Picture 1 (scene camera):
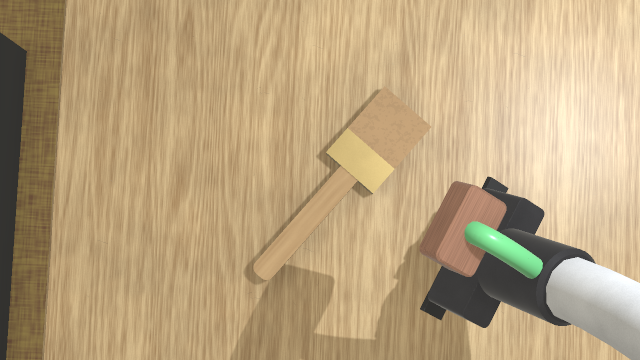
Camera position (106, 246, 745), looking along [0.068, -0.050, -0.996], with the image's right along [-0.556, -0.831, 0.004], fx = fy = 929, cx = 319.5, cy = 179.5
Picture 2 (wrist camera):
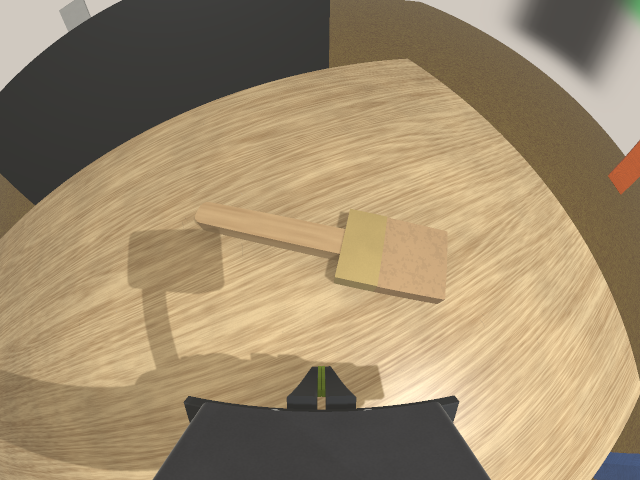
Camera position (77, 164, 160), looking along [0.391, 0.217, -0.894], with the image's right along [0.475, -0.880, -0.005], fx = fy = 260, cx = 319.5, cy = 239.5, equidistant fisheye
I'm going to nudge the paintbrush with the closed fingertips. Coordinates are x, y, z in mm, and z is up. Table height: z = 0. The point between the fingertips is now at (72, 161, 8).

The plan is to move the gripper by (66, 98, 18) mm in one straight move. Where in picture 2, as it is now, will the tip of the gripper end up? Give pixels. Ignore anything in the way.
(237, 195)

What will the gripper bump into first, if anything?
Nothing
